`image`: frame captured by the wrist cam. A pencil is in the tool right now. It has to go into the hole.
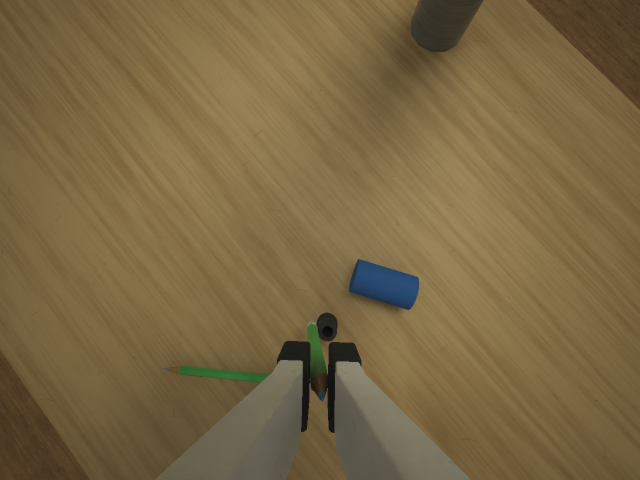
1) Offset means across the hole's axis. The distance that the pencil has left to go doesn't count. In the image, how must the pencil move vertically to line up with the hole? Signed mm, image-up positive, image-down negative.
-5.2 mm
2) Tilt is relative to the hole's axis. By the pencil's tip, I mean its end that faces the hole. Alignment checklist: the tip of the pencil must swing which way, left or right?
right
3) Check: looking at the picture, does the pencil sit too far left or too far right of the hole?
Too far left
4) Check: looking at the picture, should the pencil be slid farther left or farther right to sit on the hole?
Farther right
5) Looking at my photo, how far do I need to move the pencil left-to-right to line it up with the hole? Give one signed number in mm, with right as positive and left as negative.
+12.5 mm
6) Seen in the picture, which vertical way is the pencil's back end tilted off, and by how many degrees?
Up, 2°
